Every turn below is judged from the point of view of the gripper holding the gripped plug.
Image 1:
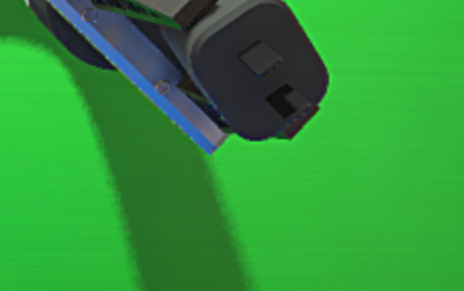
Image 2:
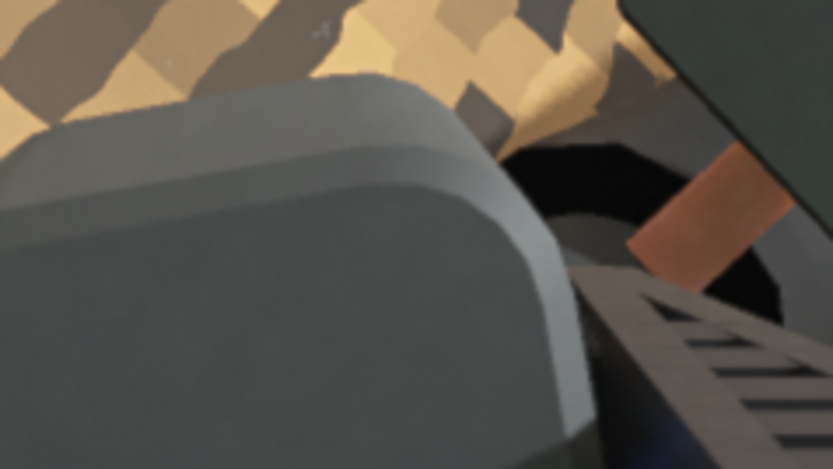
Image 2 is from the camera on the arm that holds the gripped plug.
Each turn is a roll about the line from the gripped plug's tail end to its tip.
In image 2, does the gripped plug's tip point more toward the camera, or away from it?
away

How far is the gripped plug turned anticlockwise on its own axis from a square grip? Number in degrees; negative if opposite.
10.2
